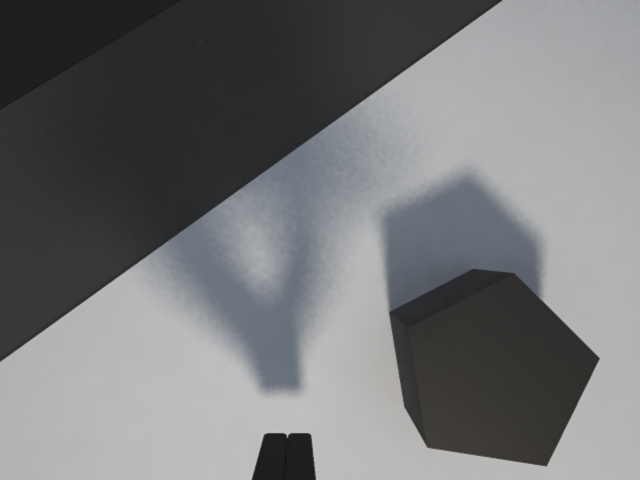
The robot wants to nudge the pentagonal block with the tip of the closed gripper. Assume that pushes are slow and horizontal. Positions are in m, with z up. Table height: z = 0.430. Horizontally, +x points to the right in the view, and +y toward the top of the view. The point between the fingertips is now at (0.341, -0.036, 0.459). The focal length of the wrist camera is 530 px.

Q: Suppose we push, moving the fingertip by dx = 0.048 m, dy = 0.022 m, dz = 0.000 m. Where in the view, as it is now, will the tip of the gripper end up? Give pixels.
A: (445, 385)

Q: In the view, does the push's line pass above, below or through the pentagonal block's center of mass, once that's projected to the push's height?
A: Through it

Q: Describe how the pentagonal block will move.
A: It slides along with almost no turn.
